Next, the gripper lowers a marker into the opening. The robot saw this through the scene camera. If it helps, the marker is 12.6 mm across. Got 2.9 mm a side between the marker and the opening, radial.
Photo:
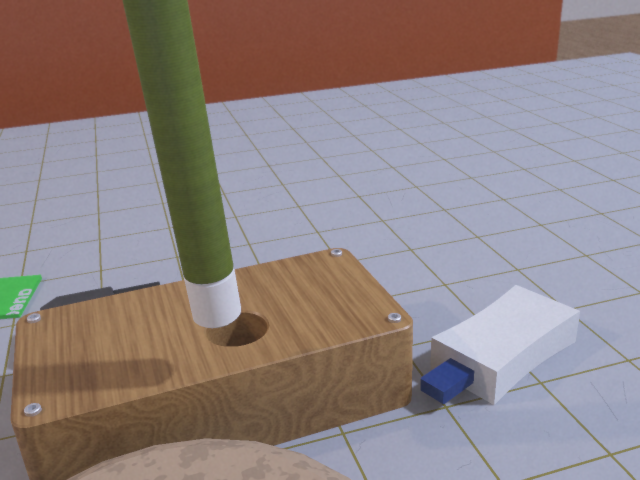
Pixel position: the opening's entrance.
(236, 327)
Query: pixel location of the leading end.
(217, 315)
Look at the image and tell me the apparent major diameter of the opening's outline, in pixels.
62 px
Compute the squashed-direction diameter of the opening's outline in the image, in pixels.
34 px
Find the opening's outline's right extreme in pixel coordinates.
(267, 323)
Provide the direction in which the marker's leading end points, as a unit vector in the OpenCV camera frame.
[0.08, 0.86, 0.51]
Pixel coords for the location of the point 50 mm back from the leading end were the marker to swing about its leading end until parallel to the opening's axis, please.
(192, 129)
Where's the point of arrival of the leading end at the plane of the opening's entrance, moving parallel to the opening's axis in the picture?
(224, 370)
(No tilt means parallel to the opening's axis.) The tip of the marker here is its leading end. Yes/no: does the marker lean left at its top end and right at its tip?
yes
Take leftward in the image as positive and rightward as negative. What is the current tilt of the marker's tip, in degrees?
-3°
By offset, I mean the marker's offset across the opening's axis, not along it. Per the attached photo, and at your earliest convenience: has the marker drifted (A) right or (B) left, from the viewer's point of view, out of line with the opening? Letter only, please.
B
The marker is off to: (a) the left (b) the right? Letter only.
a
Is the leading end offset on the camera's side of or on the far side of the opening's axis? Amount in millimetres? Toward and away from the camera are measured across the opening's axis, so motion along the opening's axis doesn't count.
camera's side, 20 mm
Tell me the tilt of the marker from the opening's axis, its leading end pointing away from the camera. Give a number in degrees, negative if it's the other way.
4
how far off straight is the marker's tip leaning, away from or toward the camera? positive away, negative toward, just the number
+4°
